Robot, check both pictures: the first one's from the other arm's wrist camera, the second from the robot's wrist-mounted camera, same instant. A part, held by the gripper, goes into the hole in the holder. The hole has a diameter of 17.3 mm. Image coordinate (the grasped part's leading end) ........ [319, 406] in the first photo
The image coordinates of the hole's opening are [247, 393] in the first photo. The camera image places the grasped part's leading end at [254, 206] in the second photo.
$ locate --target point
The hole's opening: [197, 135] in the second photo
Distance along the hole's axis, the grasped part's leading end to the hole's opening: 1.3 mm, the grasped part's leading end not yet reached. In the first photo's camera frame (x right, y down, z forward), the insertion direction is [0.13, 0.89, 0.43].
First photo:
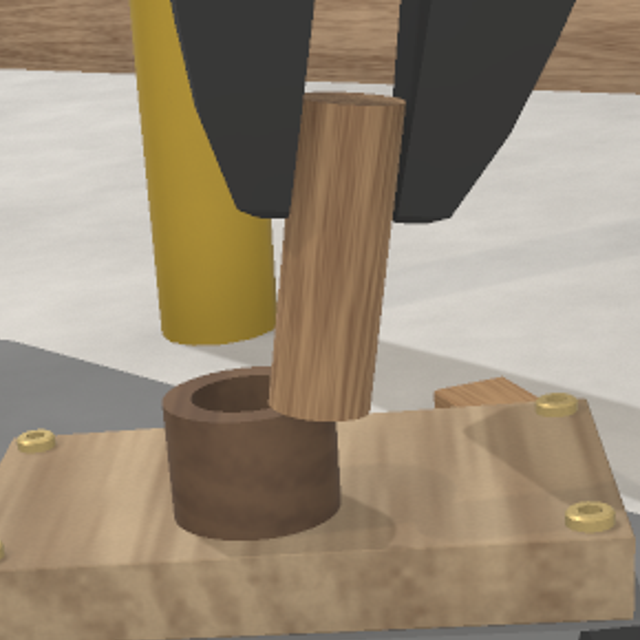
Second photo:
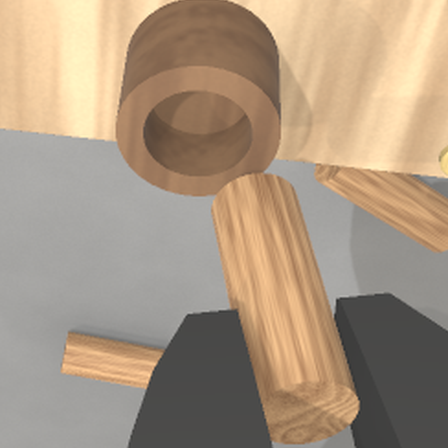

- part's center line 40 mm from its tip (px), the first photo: [348, 117]
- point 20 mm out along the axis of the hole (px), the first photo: [236, 262]
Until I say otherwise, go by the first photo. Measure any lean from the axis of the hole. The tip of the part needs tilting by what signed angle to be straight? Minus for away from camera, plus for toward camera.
-2°
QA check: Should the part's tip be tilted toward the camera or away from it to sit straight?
The tip should be tilted 2° away from the camera.
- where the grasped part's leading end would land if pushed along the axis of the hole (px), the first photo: [319, 415]
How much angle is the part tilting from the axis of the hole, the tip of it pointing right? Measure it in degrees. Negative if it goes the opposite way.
-9
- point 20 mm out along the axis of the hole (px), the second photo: [191, 224]
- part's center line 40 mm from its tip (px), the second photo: [302, 399]
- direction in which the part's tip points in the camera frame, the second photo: [-0.07, -0.72, 0.69]
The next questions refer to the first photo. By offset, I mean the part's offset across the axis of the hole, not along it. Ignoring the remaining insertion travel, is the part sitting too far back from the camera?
No.
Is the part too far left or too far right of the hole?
right
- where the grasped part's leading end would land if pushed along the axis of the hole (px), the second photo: [254, 201]
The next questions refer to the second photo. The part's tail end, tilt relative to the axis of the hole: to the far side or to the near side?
near side
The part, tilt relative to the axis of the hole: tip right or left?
left
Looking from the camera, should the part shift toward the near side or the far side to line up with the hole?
Near side
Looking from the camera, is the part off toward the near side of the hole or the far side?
Far side
